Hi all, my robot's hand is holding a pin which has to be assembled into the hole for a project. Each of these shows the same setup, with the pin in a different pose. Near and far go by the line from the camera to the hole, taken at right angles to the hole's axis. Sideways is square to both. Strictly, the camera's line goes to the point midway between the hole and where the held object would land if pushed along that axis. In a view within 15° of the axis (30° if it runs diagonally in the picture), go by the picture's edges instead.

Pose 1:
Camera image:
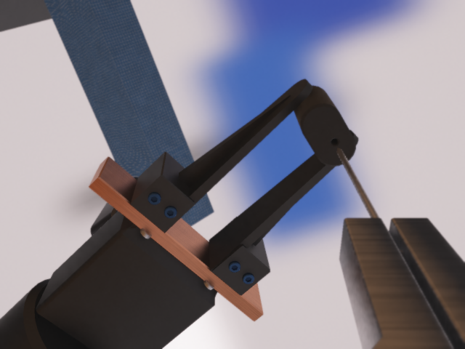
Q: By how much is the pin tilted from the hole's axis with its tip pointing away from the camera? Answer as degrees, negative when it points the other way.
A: 0
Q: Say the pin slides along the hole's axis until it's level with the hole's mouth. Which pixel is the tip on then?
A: (334, 142)

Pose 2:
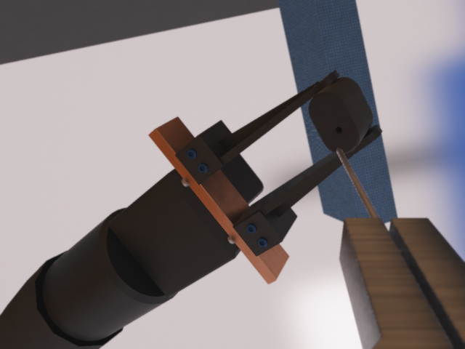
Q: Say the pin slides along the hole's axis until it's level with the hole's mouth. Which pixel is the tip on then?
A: (350, 132)

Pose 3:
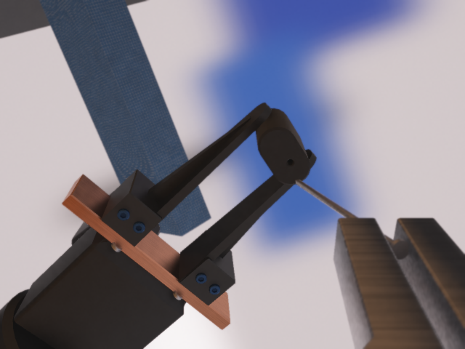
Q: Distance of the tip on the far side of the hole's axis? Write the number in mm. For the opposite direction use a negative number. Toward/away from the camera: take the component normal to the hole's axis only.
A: 0
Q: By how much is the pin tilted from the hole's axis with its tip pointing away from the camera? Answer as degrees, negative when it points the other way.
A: 7
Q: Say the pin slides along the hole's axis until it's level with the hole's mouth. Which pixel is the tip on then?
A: (290, 162)

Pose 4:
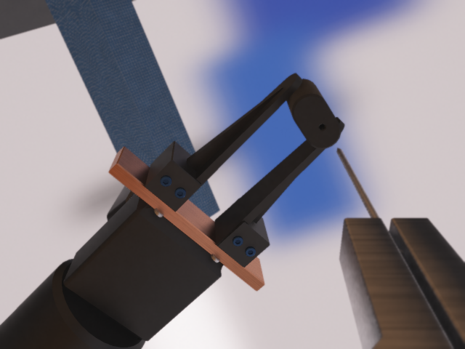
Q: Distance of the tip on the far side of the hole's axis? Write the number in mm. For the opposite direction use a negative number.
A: -3
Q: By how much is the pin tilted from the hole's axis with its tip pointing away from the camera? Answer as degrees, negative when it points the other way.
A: 0
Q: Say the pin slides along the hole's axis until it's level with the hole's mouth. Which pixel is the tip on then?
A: (322, 119)

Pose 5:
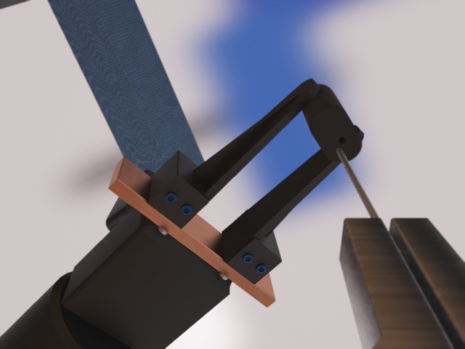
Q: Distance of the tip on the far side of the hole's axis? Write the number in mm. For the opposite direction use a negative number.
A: -5
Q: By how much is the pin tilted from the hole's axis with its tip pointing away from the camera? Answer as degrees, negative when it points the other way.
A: 3
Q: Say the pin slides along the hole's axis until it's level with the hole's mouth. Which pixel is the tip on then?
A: (330, 132)

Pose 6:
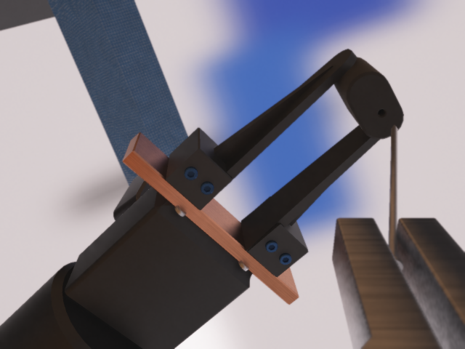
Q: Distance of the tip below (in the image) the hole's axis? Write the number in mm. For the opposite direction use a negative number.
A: 2
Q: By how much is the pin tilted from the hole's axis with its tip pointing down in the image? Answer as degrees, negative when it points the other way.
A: -10
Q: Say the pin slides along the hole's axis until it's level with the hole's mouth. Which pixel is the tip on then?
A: (388, 119)

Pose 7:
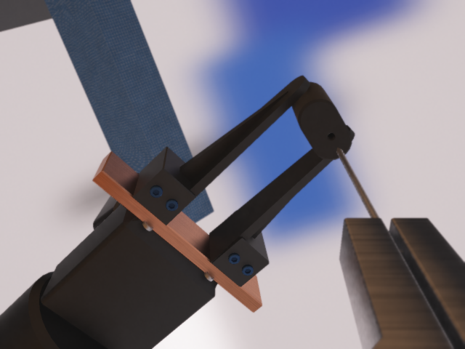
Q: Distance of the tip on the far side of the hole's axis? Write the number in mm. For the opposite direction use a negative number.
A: 0
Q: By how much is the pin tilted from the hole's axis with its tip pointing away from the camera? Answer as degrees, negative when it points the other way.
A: 0
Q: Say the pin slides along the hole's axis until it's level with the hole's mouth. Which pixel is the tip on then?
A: (331, 136)

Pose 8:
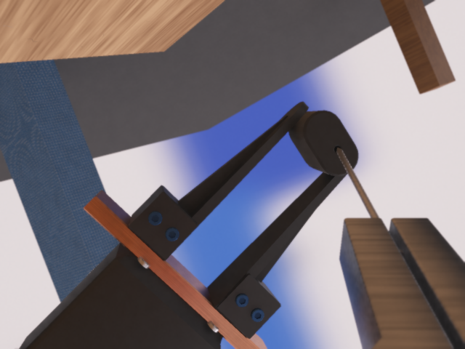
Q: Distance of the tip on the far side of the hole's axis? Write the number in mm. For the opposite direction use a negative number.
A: -2
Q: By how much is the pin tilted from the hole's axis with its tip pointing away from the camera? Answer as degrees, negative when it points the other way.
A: 2
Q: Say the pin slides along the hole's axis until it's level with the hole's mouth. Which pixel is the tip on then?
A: (332, 147)
